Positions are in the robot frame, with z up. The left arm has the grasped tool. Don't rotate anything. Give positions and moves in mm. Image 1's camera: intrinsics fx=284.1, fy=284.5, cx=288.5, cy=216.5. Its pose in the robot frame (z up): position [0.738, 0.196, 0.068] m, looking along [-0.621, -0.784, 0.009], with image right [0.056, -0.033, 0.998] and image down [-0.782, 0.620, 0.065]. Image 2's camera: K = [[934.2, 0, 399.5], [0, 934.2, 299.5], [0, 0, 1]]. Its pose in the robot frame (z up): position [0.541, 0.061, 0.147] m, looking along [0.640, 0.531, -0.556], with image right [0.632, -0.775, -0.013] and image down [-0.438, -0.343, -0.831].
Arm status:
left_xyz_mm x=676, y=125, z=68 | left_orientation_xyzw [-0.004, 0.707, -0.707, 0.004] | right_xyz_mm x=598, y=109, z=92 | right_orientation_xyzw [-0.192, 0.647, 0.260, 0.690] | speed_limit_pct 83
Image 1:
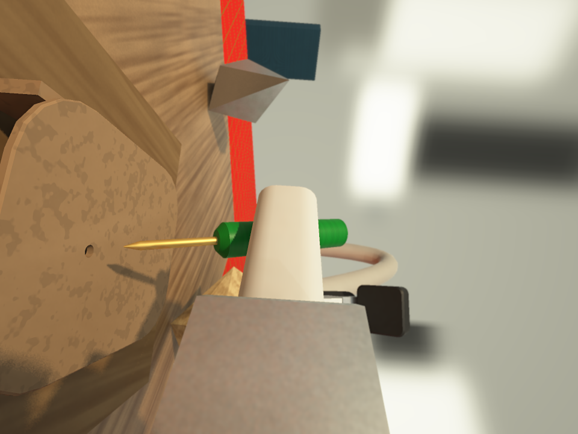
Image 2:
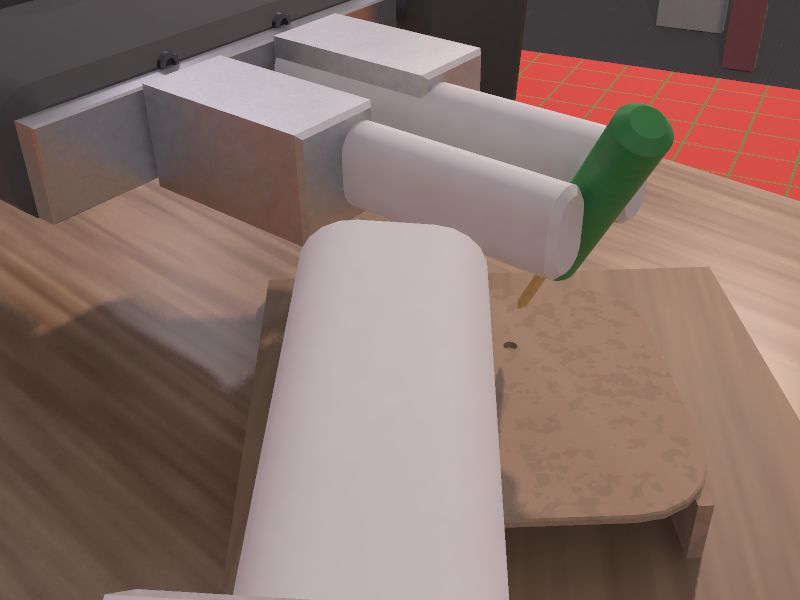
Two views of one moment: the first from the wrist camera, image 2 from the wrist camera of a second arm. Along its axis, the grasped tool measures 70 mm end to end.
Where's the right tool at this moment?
x=598, y=109, z=92
